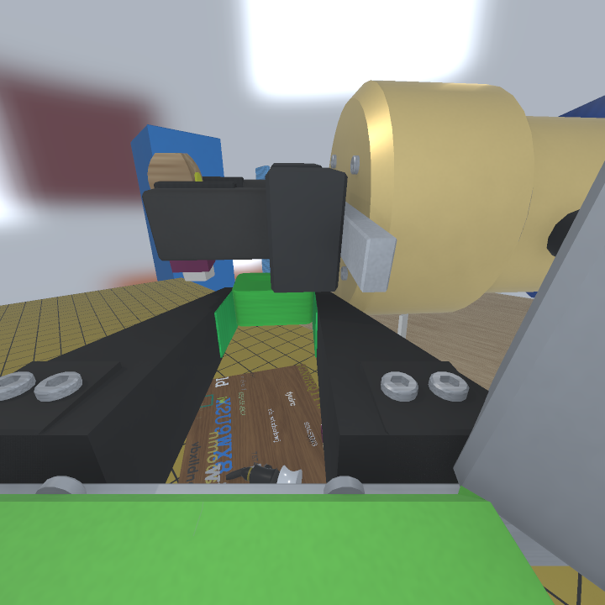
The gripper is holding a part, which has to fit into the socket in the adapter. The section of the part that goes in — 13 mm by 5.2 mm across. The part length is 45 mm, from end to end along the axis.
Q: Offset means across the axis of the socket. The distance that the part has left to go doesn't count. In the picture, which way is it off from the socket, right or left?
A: left
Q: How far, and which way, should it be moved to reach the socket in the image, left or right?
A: 25.7 mm right
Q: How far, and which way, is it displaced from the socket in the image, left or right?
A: 25.7 mm left
